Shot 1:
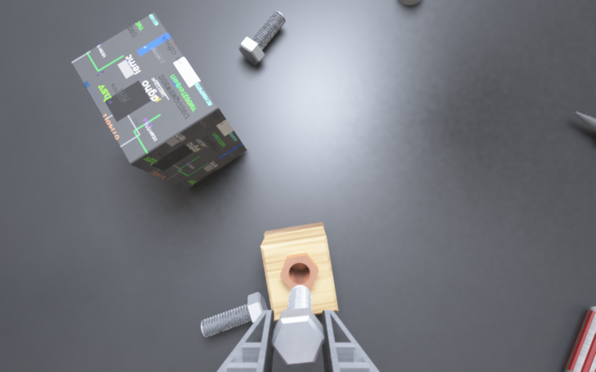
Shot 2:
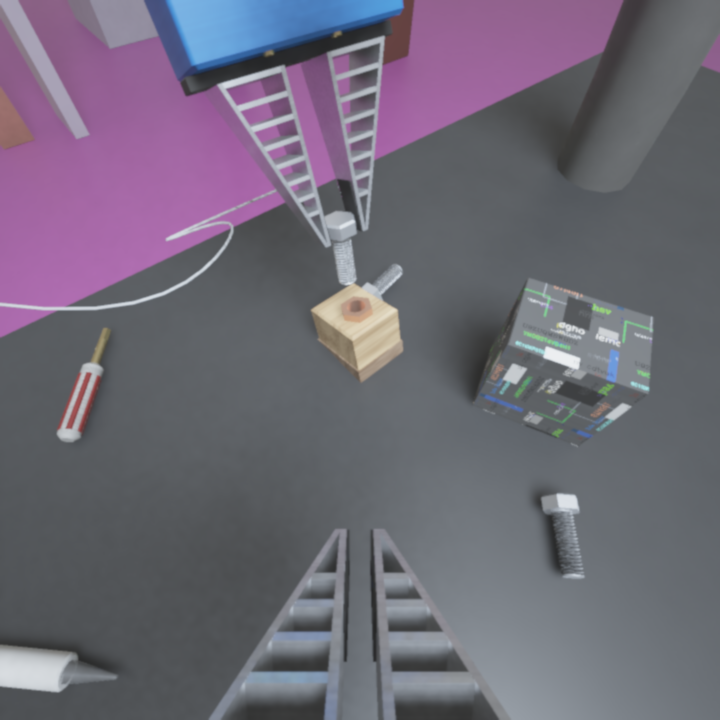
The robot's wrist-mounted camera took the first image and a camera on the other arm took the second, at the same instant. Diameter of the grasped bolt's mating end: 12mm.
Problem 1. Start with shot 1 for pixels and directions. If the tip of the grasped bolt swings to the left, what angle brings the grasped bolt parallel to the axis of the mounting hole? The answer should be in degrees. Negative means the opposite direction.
2
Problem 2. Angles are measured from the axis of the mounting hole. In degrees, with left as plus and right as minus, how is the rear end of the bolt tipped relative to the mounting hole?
+2°
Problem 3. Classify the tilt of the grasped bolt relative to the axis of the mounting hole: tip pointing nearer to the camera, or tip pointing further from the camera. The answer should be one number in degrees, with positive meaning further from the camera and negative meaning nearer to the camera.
0
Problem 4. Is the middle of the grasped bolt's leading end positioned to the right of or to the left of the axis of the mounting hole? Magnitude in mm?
0 mm
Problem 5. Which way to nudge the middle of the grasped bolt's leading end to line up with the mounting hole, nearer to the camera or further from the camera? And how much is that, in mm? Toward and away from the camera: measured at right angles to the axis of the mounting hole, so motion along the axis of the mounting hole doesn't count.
nearer, 5 mm
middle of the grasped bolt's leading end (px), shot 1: (300, 295)
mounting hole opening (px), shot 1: (299, 273)
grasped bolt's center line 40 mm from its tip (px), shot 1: (297, 337)
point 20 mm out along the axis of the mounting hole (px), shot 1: (299, 286)
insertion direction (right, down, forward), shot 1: [0.00, -0.05, 1.00]
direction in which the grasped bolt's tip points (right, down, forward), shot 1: [0.03, -0.05, 1.00]
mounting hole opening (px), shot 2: (356, 306)
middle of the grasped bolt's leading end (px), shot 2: (347, 279)
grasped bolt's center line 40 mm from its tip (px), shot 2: (338, 223)
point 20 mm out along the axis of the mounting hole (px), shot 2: (351, 282)
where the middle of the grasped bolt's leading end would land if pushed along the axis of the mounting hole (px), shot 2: (351, 302)
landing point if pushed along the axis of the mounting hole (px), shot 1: (300, 282)
